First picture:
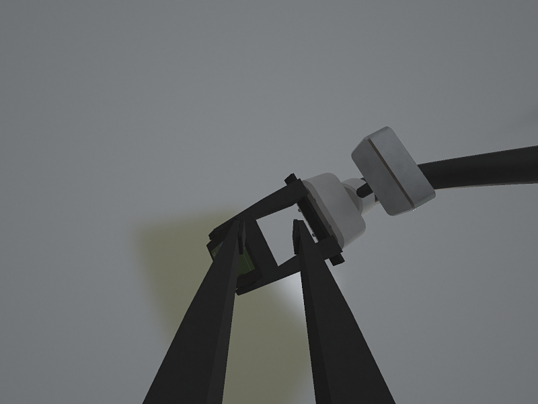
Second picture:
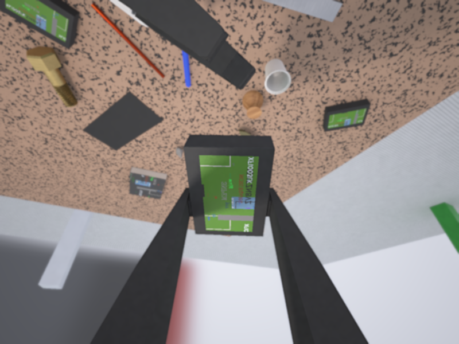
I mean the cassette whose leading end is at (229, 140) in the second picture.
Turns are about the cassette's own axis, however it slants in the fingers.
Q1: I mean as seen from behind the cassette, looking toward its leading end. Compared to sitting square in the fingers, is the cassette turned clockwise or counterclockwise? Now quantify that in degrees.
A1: 2 deg counterclockwise
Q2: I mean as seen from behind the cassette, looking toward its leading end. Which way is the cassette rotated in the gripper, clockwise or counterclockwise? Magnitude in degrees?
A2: 2 deg counterclockwise
